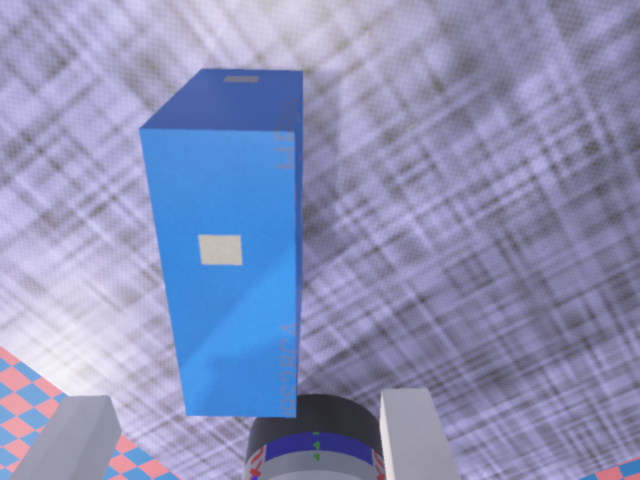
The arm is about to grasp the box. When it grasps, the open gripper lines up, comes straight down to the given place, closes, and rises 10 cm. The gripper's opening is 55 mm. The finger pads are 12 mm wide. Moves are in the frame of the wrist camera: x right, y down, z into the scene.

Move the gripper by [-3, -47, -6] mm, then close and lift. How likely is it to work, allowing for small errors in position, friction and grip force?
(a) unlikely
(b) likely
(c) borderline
b
